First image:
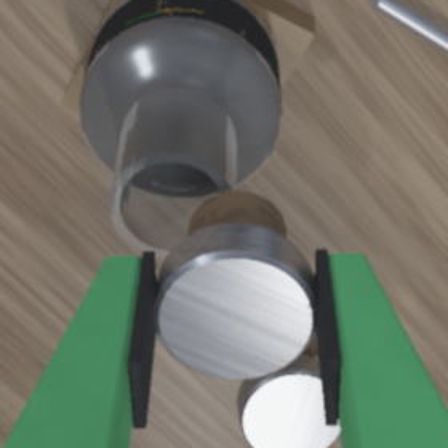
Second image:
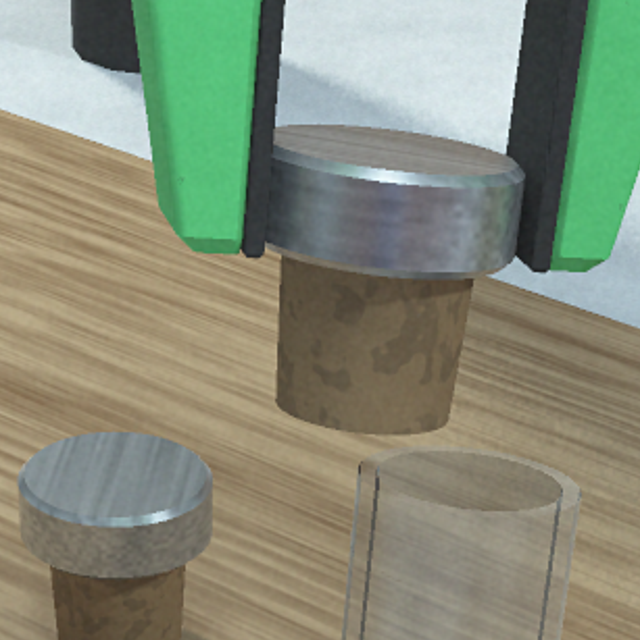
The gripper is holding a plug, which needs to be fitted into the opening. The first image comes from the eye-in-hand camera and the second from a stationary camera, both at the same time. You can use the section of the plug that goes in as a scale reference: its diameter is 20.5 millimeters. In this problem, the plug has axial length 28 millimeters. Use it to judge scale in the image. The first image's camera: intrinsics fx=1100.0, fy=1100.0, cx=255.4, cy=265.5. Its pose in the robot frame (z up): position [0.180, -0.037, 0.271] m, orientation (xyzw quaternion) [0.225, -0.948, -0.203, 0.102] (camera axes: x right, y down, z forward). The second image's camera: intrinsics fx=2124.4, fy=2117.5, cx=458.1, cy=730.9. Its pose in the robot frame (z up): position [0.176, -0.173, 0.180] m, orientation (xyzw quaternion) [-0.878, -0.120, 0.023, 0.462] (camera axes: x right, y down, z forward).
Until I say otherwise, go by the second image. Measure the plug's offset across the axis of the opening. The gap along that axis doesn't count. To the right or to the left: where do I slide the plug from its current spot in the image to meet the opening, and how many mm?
To the right, 13 mm
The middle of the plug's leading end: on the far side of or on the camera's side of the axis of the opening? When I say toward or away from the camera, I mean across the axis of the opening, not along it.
Camera's side
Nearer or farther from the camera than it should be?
nearer
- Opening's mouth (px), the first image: [172, 207]
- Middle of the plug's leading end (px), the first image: [237, 232]
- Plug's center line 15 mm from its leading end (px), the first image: [236, 277]
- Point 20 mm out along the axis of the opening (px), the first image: [167, 265]
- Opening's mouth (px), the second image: [469, 480]
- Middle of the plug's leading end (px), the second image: [362, 409]
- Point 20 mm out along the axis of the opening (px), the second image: [491, 305]
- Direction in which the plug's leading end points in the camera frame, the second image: [-0.12, 0.91, 0.41]
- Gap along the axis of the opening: 8 mm
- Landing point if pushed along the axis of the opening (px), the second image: [355, 475]
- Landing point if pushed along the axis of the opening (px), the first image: [237, 211]
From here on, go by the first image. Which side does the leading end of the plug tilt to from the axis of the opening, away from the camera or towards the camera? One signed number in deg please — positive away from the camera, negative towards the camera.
0
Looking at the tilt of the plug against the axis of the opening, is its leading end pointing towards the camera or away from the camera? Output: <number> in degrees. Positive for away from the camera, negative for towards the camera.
0
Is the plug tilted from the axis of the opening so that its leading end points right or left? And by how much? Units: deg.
1 degree right
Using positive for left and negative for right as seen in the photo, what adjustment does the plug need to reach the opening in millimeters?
+13 mm
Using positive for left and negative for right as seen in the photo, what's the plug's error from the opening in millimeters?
-13 mm
